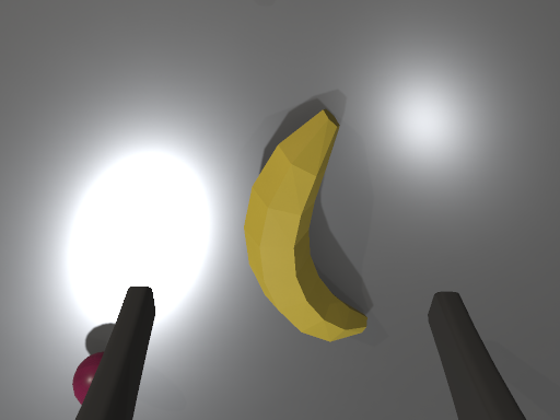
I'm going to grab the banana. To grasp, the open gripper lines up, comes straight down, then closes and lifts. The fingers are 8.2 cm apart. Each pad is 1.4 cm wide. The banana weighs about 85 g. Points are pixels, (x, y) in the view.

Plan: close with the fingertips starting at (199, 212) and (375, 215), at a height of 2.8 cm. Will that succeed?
No
